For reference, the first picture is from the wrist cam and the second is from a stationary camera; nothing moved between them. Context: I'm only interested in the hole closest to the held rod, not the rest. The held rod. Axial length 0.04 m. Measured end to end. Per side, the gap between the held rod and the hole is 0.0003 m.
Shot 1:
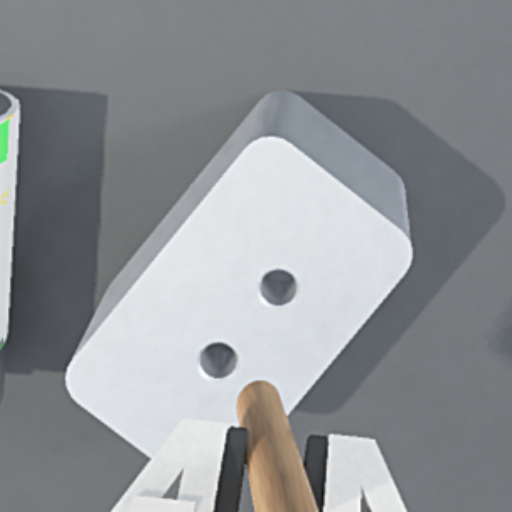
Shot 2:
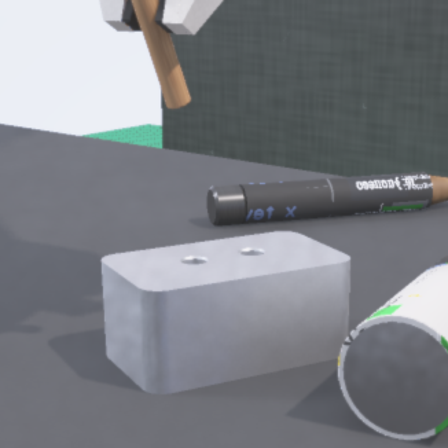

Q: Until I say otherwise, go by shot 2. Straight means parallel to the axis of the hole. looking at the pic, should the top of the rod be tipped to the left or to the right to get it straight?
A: right
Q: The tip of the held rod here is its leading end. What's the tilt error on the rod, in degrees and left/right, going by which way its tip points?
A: 16° right
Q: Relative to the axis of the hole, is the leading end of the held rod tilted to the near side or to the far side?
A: far side
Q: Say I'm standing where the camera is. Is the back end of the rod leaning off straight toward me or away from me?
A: Toward
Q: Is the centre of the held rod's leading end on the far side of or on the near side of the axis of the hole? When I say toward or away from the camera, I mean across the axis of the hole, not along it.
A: near side
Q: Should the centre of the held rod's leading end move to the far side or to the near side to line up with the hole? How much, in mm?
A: 4 mm to the far side
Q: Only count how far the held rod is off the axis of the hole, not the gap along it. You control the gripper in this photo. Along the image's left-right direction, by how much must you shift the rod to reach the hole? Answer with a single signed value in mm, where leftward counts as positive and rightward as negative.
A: -2 mm
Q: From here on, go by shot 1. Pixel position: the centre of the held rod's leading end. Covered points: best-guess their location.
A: x=258, y=403
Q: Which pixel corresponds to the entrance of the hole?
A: x=278, y=289
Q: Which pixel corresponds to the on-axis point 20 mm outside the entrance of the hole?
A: x=266, y=362
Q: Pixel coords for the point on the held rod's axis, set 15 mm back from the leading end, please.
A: x=270, y=449
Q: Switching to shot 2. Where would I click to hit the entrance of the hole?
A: x=194, y=260
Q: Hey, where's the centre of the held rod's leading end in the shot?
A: x=179, y=104
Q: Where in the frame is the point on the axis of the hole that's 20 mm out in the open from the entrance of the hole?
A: x=192, y=174
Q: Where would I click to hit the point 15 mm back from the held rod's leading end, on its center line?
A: x=157, y=36
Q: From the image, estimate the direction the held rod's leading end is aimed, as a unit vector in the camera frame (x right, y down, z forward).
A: [0.26, 0.83, 0.50]
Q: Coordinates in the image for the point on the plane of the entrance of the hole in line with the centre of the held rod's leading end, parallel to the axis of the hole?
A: x=183, y=265
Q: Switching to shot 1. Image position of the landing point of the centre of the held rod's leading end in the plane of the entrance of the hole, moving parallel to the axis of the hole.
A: x=281, y=261
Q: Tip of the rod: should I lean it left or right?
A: Right.
